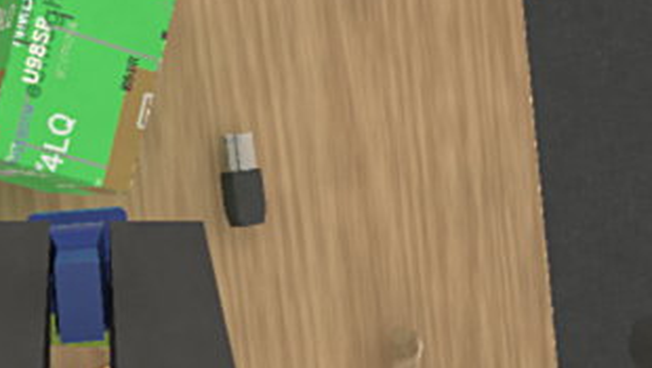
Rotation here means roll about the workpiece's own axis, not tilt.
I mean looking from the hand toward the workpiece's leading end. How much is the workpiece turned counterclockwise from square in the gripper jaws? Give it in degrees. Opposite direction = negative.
4
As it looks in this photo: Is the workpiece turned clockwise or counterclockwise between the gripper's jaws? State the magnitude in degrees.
4 degrees counterclockwise
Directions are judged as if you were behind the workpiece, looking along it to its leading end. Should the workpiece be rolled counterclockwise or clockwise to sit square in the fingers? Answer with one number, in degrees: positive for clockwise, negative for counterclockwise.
4
